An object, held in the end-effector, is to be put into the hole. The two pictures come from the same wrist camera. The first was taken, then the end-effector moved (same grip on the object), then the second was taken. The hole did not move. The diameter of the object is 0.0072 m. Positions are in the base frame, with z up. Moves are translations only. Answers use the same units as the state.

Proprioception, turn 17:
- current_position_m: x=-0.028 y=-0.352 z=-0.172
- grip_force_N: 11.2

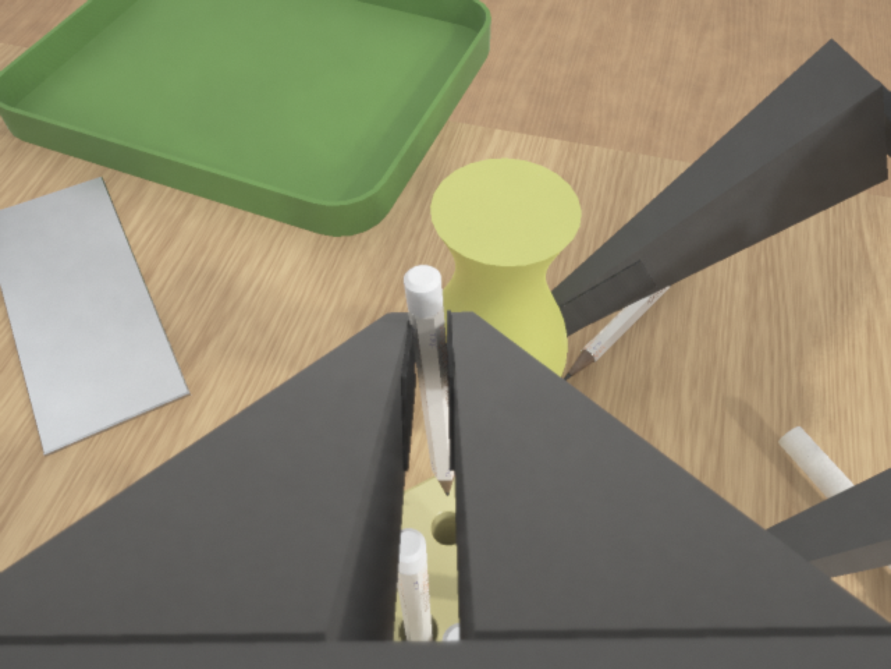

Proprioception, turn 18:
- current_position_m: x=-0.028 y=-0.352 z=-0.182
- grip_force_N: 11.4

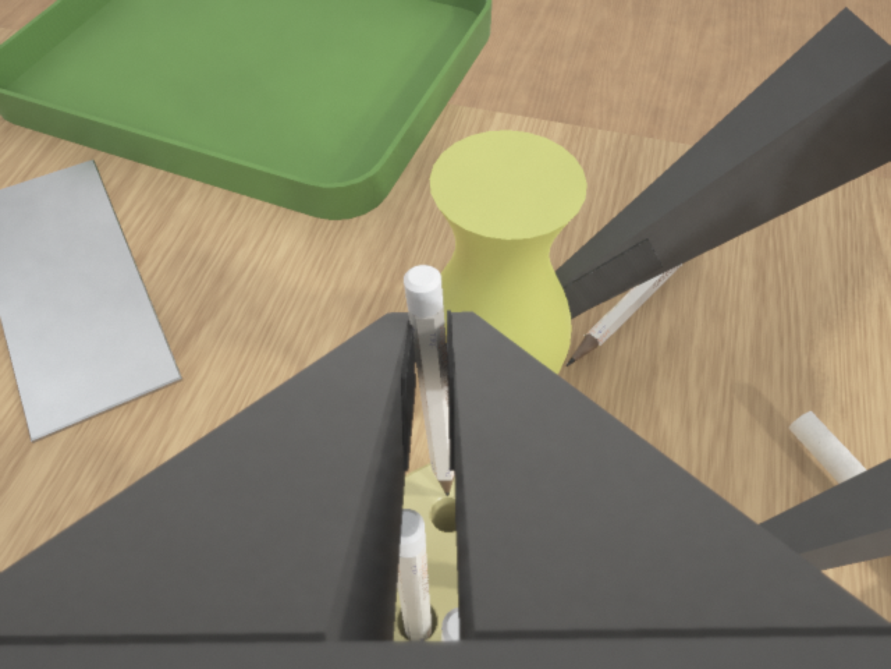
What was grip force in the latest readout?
11.4 N
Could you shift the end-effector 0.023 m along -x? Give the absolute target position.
x=-0.051 y=-0.352 z=-0.182
